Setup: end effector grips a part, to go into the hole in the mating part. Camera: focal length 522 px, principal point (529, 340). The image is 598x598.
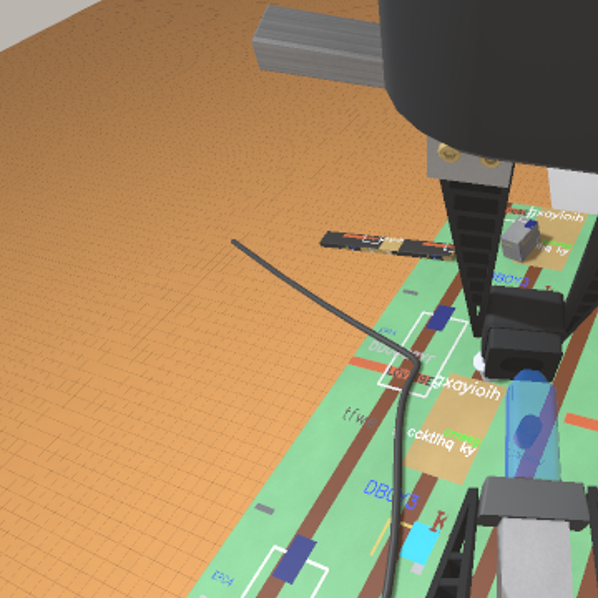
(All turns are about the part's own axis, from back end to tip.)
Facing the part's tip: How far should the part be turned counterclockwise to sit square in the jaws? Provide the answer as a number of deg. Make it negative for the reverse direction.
-14
